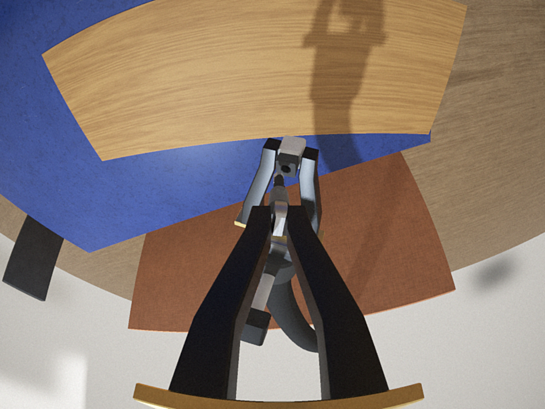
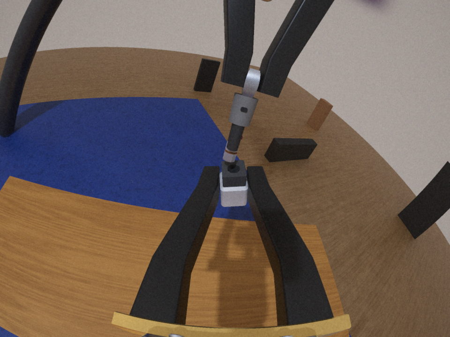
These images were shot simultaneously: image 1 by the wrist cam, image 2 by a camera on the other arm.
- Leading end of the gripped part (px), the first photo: (278, 176)
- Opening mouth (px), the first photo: (285, 169)
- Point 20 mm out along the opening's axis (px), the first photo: (277, 192)
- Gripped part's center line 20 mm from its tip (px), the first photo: (278, 193)
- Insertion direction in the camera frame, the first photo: [0.29, -0.79, 0.54]
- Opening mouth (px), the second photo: (233, 168)
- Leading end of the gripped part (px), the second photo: (228, 159)
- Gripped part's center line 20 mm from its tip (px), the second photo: (238, 124)
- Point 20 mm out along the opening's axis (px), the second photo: (234, 139)
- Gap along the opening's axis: 6.9 mm
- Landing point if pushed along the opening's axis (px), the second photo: (228, 168)
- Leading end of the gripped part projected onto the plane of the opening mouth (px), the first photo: (281, 168)
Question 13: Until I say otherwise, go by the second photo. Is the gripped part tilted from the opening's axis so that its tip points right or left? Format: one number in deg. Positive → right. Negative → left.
-15
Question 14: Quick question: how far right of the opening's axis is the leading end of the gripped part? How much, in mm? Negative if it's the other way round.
-2.9
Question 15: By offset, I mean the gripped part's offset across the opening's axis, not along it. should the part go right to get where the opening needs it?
yes
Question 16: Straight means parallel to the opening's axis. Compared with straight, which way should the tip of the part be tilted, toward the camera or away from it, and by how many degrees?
Away from the camera, 19°
